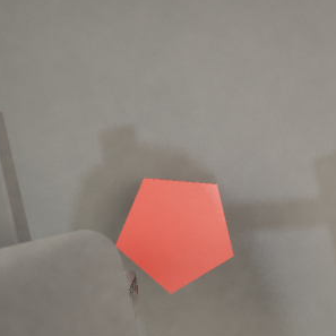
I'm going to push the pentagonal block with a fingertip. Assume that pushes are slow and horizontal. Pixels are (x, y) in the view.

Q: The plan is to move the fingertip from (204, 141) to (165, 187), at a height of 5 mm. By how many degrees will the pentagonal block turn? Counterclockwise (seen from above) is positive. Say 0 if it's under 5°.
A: 18
